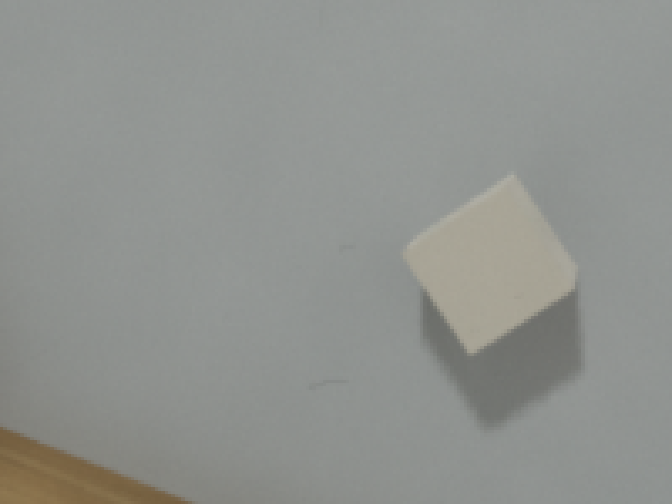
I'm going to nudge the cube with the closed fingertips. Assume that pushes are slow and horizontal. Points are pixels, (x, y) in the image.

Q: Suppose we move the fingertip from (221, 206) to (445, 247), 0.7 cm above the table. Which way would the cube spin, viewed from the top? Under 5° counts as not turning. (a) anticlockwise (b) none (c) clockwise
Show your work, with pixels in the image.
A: In the image, it goes mostly right.
The center of mass is at (492, 261). Projected to the push's height, it's at (494, 257).
The push's line passes through the center of mass.
Pushing right, through the center of mass, slides it with almost no turn.
Answer: b
